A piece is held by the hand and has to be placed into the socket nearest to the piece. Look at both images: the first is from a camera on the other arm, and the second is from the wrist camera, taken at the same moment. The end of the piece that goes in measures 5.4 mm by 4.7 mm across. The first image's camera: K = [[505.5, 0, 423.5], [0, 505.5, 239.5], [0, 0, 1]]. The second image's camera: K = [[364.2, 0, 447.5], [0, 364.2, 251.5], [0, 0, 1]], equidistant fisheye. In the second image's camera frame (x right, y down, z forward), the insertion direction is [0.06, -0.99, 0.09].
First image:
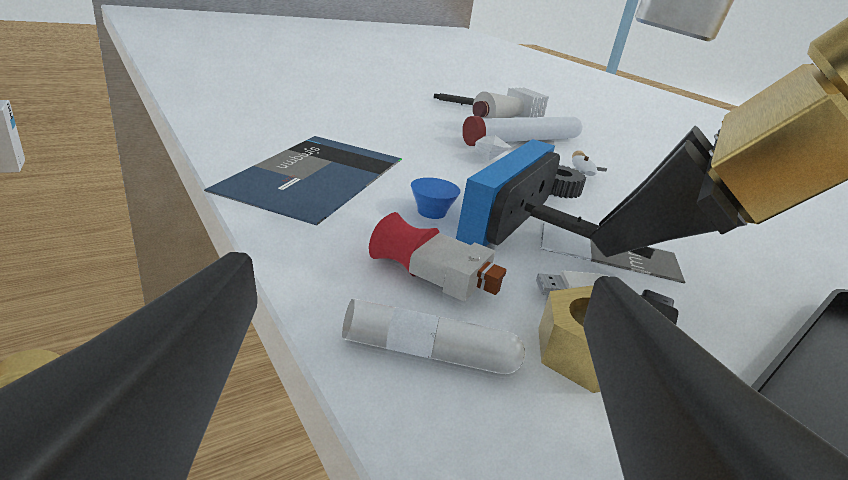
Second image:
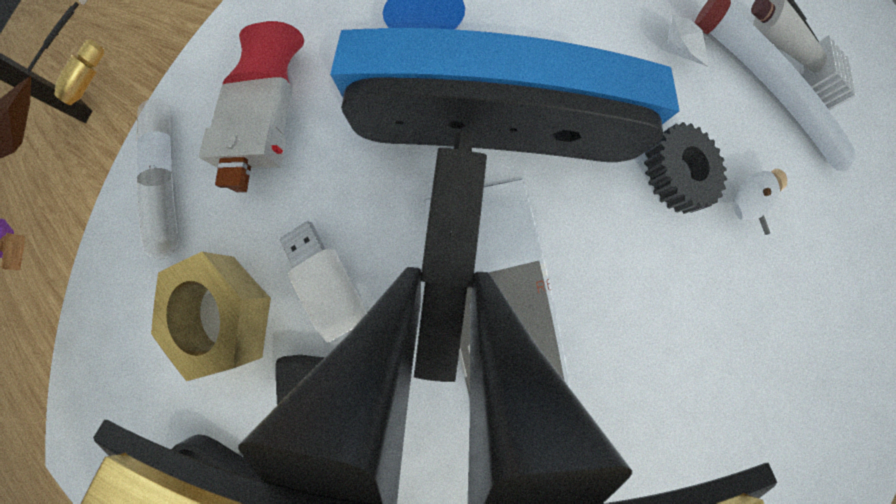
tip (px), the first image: [526, 206]
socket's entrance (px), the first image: [522, 203]
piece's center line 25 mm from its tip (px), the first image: [566, 221]
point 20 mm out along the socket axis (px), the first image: [555, 214]
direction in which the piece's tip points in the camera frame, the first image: [-0.82, -0.38, 0.44]
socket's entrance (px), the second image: [456, 125]
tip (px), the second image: [464, 134]
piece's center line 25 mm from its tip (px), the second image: [454, 214]
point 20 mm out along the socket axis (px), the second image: [452, 189]
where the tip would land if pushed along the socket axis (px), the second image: [464, 128]
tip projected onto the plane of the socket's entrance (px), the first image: [523, 204]

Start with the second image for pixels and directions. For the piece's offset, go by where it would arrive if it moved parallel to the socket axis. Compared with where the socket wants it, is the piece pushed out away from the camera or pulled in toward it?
Pushed out

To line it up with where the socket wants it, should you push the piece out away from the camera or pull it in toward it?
Pull in

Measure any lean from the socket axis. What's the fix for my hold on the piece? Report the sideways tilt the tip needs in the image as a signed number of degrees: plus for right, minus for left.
-3°

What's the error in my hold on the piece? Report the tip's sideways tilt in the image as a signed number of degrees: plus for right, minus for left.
3°

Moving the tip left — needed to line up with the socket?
yes

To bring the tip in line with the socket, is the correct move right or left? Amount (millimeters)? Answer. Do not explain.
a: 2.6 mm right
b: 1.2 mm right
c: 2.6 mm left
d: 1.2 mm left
c
